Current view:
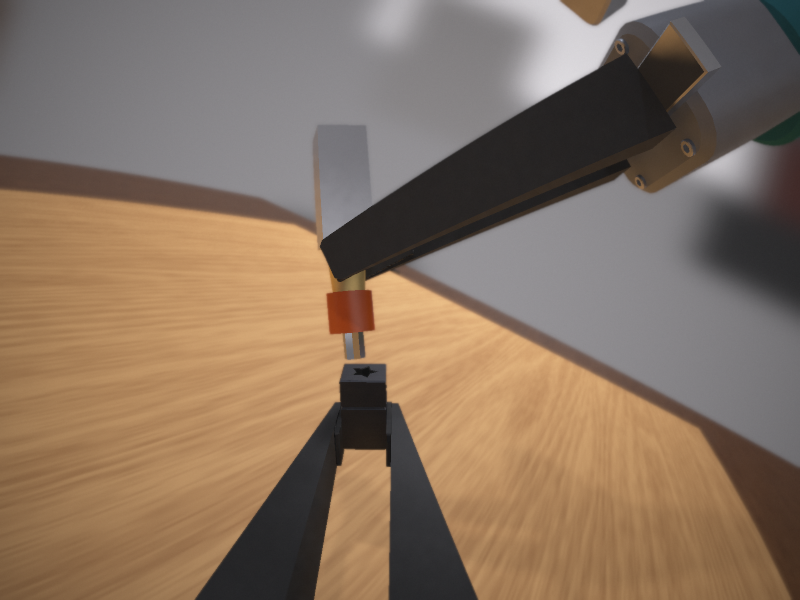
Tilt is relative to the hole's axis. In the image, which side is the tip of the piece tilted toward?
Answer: Right

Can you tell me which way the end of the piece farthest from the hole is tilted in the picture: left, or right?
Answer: Left

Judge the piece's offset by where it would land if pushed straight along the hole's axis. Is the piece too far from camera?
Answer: No

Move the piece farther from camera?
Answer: Yes

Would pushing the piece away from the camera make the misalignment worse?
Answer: No

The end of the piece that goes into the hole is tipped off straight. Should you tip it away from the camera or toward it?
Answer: away

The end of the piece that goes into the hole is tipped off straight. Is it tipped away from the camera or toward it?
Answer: toward

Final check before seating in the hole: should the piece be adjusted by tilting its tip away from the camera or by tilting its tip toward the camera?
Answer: It should be adjusted by tilting its tip 18° away from the camera.

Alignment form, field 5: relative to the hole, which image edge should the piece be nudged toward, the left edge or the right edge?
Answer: Right edge

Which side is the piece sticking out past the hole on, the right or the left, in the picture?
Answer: left

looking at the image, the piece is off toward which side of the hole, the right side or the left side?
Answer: the left side
